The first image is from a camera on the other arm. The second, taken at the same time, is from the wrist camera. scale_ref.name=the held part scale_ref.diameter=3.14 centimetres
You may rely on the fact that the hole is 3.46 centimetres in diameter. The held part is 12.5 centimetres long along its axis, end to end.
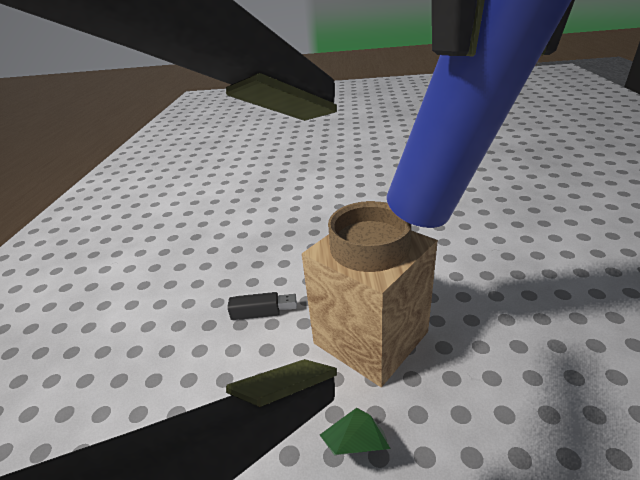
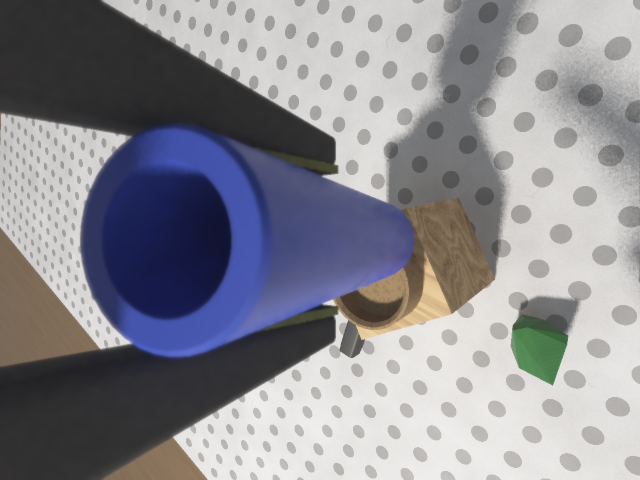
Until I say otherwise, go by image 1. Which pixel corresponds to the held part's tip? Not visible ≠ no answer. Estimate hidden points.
[418, 204]
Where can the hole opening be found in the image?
[369, 221]
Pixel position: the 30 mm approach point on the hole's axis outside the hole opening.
[368, 164]
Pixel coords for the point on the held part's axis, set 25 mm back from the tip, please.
[438, 161]
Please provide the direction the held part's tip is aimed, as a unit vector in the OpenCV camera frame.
[-0.17, 0.68, 0.71]
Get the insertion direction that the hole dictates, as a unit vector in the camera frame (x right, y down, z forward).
[0.08, 0.82, 0.57]
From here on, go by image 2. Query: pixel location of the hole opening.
[366, 285]
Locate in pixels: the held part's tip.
[375, 240]
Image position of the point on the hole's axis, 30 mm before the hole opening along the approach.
[326, 302]
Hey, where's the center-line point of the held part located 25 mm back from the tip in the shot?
[359, 240]
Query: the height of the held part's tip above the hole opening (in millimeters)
7.4
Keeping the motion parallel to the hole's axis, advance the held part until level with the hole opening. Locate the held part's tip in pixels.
[383, 237]
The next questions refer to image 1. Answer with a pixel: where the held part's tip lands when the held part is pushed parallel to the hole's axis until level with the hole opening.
[417, 217]
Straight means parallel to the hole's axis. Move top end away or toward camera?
away
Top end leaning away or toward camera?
toward
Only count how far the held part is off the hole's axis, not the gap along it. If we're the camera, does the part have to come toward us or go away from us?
toward us
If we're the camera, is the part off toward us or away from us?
away from us
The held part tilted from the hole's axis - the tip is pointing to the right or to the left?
left
